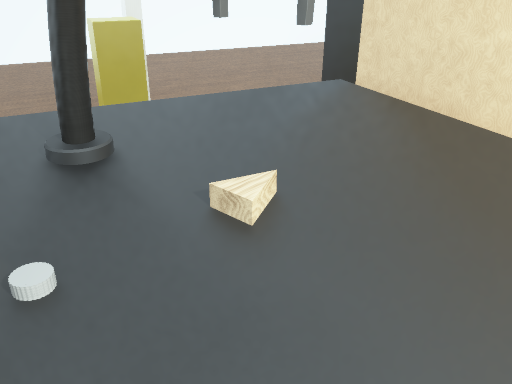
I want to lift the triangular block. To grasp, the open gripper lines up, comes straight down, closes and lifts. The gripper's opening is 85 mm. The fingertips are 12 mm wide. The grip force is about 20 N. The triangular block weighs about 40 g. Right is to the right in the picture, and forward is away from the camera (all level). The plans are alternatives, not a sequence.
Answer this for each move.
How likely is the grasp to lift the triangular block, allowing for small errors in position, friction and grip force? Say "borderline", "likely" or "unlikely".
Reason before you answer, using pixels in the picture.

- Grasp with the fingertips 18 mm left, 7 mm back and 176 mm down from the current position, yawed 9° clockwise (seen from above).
Open fingertips: [215, 184] and [269, 210]
Their height above the table: 16 mm
Way in: clear.
The fingers overlap it by 12 mm from their tips.
Width at the pads: 51 mm
Once gripped, the pads press on it about 20° from head-on.
Weight: about 40 g
Center of mass: [246, 195], 8 mm horizontally from the middle of where it's gripped
The pads can hold that.
Answer: likely

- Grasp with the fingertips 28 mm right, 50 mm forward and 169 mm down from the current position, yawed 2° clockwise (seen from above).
Open fingertips: [254, 160] and [312, 179]
Their height above the table: 22 mm
Way in: clear.
Between the pads: nothing. They close 8 mm to the side of it.
Answer: unlikely

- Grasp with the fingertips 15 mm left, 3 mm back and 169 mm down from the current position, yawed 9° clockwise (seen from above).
Open fingertips: [218, 177] and [272, 202]
Their height above the table: 22 mm
Way in: clear.
The fingers overlap it by 6 mm from their tips.
Width at the pads: 47 mm
Once gripped, the pads press on it about 20° from head-on.
Weight: about 40 g
Center of mass: [246, 195], 3 mm horizontally from the middle of where it's gripped
The pads can hold that.
Answer: likely
